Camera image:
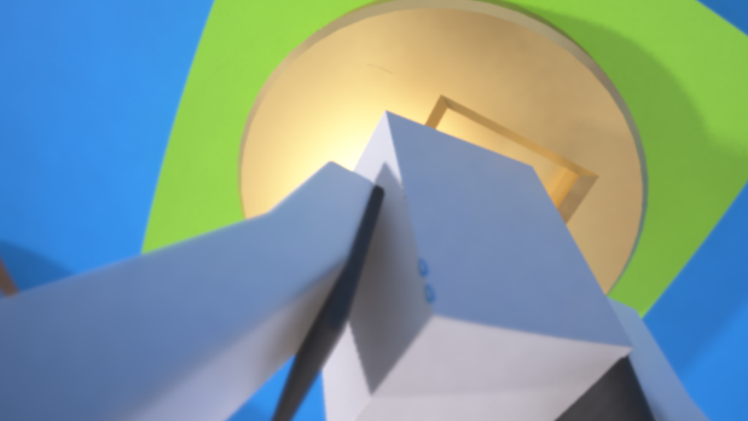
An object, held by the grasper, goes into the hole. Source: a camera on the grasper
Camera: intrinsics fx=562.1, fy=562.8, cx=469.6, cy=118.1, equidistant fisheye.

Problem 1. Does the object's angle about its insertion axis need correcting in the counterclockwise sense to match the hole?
Yes.
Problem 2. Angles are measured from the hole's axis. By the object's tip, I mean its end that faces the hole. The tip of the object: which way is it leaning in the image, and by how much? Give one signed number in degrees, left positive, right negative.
16°
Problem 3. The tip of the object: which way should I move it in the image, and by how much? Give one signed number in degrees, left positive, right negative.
-16°
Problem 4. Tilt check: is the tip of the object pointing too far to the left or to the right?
left
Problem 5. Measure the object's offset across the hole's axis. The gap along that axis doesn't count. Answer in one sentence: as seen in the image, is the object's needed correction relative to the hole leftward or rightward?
Its needed correction is rightward.
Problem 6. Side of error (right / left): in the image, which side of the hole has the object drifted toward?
Left
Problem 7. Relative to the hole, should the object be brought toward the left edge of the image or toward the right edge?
It should be brought toward the right edge.
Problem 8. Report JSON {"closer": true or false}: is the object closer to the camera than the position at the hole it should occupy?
{"closer": true}
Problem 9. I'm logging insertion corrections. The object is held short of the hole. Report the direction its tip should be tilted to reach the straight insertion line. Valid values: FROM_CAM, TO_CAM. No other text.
FROM_CAM
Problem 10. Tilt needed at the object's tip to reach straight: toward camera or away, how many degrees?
Away, 10°
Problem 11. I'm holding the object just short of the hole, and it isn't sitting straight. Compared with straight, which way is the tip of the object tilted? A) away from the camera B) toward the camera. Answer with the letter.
B
